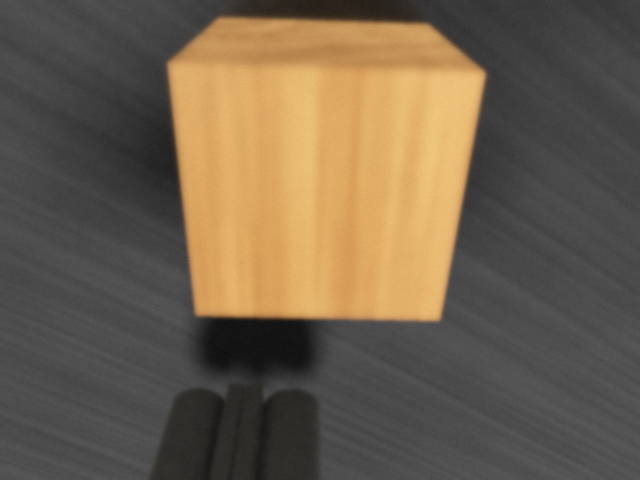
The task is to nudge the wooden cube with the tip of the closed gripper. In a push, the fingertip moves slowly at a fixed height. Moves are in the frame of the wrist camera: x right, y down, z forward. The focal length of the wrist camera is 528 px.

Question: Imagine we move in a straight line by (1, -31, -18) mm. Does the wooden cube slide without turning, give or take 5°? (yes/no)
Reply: no

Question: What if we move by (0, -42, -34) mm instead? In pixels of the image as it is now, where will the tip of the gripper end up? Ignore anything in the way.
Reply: (196, 66)
